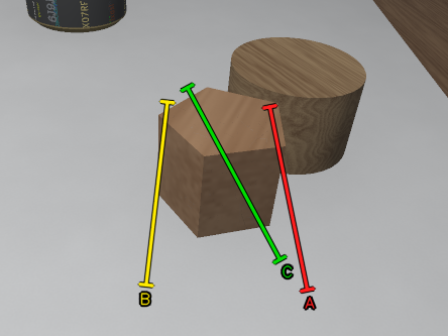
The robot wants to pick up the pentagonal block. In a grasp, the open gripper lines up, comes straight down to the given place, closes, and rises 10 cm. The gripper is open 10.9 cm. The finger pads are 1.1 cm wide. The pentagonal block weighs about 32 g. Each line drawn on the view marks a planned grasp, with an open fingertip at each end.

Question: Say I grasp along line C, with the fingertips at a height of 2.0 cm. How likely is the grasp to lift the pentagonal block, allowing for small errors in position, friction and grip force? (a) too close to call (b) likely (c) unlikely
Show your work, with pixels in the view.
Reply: Open fingertips: (187, 87) and (279, 259)
Way in: clear.
The fingers overlap it by 1.7 cm from their tips.
Width at the pads: 4.3 cm
Once gripped, the pads press on it head-on.
Weight: about 32 g
Center of mass: (222, 161), 0.2 cm horizontally from the middle of where it's gripped
The pads can hold that.
Answer: b
